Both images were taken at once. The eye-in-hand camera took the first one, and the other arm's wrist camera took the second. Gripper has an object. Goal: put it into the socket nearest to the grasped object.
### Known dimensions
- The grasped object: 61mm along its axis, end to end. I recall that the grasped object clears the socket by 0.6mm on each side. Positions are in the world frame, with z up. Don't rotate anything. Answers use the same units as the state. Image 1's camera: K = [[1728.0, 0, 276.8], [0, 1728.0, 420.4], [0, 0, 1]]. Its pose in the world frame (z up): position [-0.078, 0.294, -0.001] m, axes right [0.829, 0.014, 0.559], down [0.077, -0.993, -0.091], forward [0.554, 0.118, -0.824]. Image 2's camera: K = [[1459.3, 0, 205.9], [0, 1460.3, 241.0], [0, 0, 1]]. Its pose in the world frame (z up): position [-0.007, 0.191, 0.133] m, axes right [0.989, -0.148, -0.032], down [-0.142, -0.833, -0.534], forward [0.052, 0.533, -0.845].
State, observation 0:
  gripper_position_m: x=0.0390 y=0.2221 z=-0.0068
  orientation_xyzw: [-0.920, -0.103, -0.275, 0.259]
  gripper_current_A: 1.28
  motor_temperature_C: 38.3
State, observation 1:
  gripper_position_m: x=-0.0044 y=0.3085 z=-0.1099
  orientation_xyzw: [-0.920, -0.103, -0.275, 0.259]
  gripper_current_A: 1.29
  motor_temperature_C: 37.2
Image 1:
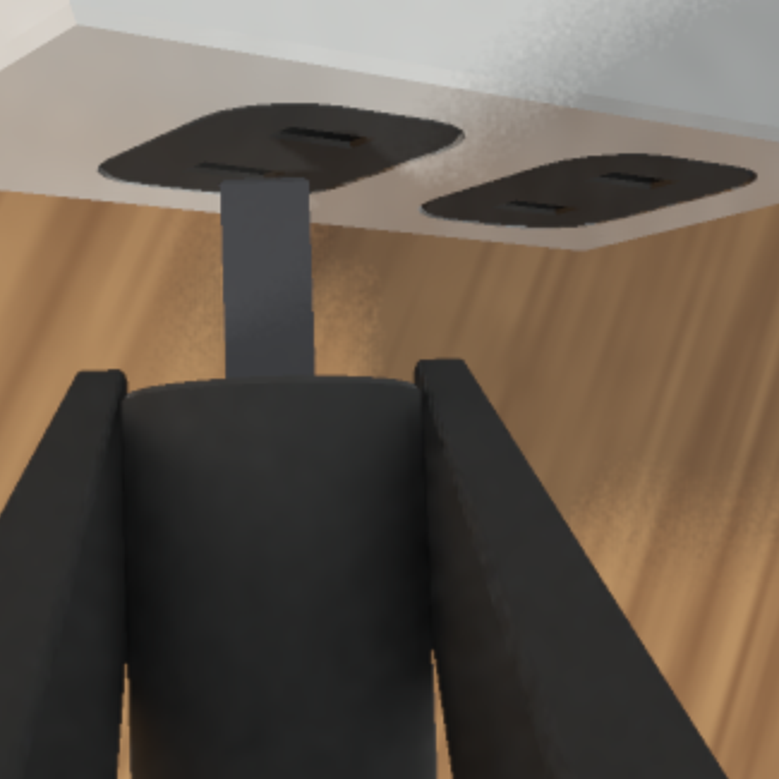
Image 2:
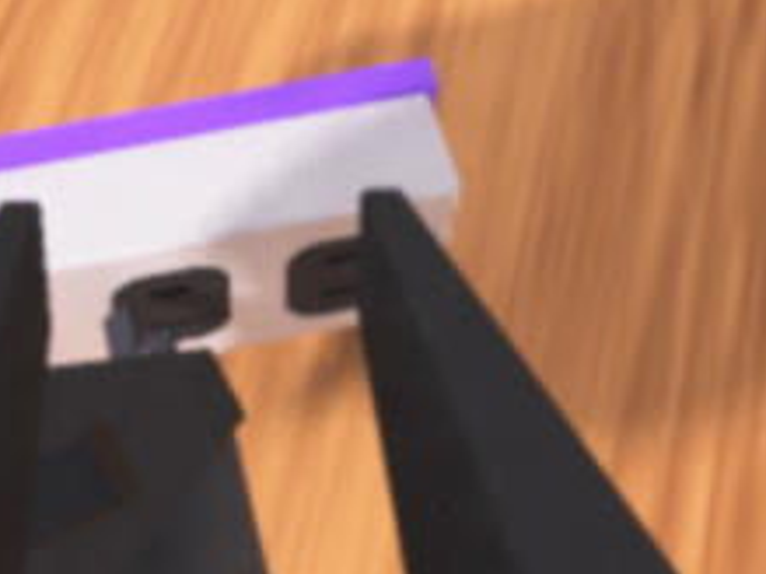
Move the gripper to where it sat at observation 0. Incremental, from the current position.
x=0.0434 y=-0.0864 z=0.1031
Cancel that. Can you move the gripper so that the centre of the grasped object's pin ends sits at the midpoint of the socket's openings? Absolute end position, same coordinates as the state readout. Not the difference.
x=0.0026 y=0.3150 z=-0.1188
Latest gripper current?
1.29 A
